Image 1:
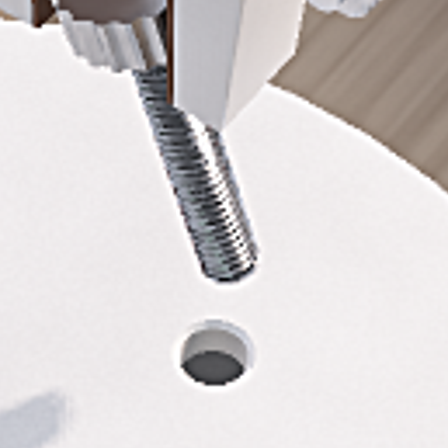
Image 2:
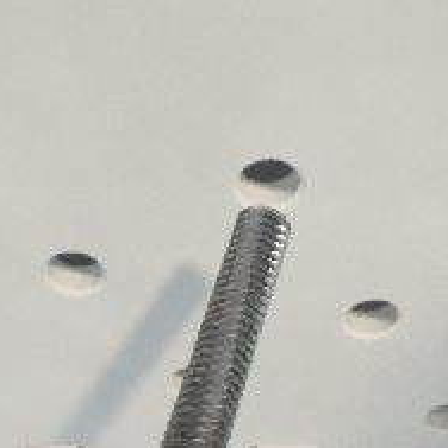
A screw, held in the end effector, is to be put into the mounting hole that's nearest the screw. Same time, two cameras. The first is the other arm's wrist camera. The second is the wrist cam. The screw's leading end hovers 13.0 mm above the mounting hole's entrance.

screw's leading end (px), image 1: (231, 263)
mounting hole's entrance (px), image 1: (213, 353)
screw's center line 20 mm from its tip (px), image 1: (194, 156)
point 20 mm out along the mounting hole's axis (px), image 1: (217, 261)
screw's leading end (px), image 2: (264, 223)
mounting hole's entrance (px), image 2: (268, 186)
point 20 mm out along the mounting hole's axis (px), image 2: (273, 285)
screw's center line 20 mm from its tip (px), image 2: (228, 337)
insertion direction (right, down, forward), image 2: [0.02, -0.81, 0.59]
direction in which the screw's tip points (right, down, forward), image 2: [0.28, -0.82, 0.50]
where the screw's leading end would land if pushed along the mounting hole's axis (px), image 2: (262, 160)
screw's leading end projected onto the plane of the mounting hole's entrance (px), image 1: (228, 322)

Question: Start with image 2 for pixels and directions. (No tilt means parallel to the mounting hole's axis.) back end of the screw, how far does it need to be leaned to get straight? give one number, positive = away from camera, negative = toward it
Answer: -3°

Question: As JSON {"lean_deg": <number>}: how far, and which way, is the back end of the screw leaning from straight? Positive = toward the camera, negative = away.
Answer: {"lean_deg": -3}

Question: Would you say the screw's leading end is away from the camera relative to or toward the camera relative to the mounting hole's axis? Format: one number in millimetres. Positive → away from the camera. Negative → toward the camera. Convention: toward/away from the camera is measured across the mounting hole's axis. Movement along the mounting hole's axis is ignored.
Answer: -5

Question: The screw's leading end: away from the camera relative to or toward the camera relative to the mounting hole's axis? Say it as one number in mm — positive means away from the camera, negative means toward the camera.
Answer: -5

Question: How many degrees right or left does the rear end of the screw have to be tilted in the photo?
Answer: 15° right.

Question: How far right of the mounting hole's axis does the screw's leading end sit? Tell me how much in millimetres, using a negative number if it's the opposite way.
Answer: -1

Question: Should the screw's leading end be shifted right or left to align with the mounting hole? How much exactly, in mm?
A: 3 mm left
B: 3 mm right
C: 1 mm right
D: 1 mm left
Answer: C
